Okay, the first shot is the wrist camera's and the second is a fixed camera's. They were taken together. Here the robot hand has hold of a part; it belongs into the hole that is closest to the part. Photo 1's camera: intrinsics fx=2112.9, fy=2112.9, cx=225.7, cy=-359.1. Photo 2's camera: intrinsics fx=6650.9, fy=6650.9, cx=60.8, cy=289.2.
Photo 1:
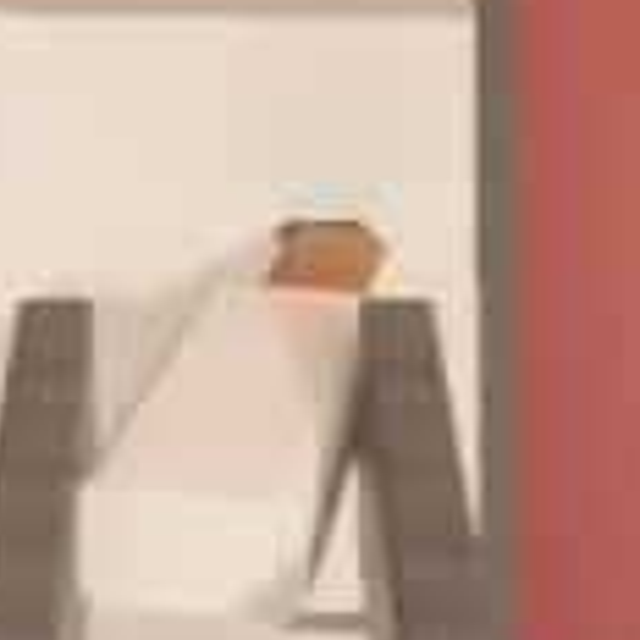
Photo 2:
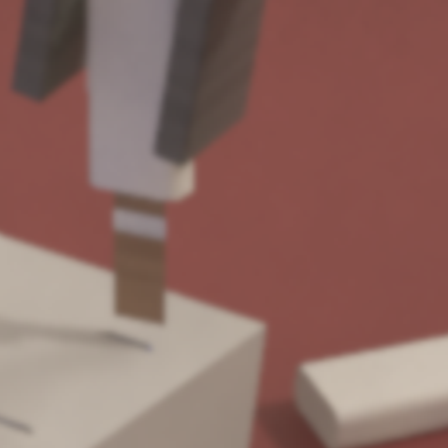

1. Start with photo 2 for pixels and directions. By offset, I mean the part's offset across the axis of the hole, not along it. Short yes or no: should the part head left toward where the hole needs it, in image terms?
Yes
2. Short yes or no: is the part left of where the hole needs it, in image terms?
No
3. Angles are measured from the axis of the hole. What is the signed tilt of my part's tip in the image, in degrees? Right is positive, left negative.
7°
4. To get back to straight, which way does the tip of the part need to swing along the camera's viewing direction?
Away from the camera
